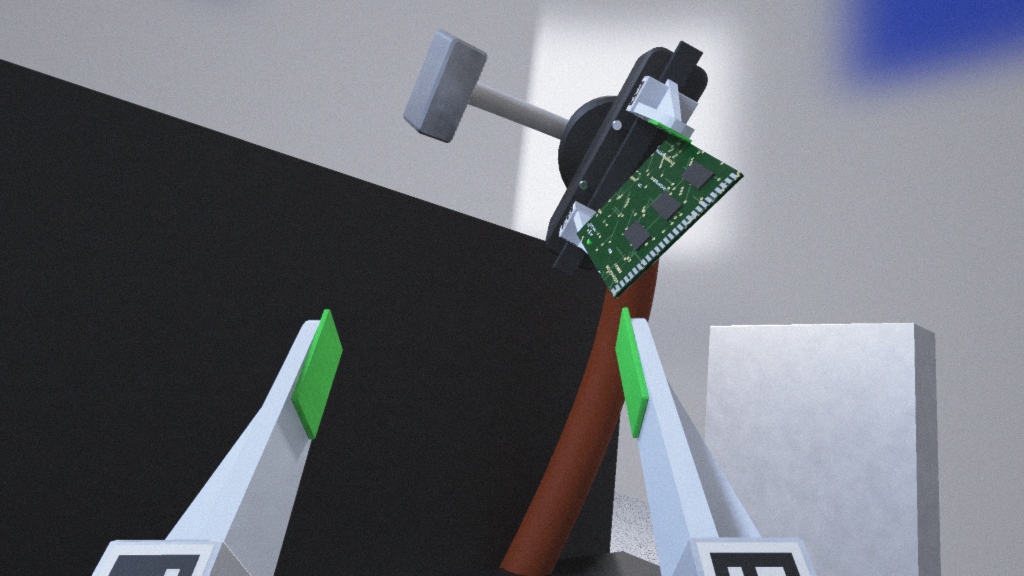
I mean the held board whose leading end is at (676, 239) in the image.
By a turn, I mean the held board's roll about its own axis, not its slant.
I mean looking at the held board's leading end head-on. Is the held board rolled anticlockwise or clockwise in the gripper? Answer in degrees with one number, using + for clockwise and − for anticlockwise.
15
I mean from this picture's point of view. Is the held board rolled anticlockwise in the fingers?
No
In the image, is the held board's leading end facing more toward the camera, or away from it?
Toward
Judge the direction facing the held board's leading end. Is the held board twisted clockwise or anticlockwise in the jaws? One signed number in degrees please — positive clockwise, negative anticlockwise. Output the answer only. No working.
15
